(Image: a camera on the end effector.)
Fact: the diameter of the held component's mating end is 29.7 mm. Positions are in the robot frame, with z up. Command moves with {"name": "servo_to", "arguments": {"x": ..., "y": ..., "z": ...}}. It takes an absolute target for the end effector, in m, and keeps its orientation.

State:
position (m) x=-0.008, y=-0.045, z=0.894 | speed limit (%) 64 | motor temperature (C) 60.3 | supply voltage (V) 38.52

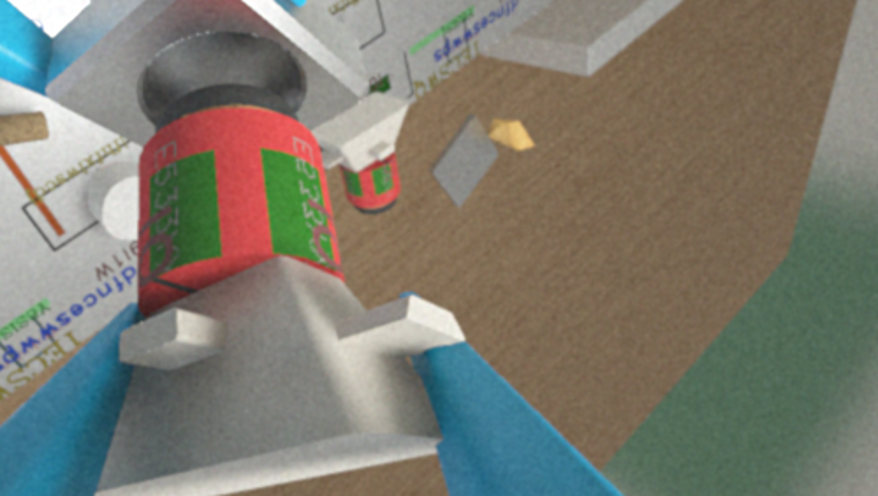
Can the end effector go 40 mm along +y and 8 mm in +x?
{"name": "servo_to", "arguments": {"x": 0.000, "y": -0.005, "z": 0.894}}
